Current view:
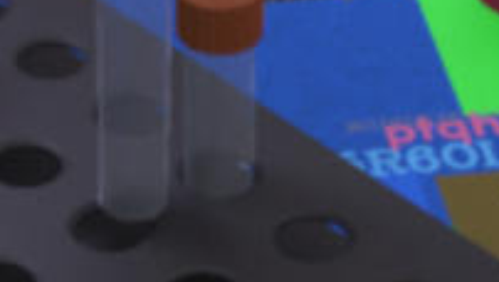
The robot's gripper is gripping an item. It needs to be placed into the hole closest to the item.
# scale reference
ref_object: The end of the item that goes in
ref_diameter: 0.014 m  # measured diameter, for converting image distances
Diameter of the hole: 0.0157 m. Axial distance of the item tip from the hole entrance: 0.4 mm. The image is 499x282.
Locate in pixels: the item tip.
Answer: [133, 202]

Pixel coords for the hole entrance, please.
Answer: [111, 225]

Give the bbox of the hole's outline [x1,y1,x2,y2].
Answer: [72, 202, 149, 248]

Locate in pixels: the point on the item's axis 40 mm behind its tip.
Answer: [133, 38]

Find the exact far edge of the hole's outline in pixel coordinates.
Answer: [110, 202]

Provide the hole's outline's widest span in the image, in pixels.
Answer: 77 px

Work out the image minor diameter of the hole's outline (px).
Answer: 46 px

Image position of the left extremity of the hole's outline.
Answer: [72, 226]

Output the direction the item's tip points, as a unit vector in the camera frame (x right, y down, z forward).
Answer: [-0.02, 0.72, 0.70]

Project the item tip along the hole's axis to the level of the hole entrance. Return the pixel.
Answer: [133, 204]

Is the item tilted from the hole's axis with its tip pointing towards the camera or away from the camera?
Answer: away

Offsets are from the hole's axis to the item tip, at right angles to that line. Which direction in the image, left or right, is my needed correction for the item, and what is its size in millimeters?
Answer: Left, 4.6 mm

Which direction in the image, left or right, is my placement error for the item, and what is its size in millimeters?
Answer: Right, 4.6 mm

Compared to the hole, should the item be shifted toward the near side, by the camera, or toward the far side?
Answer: Toward the near side, 7.0 mm.
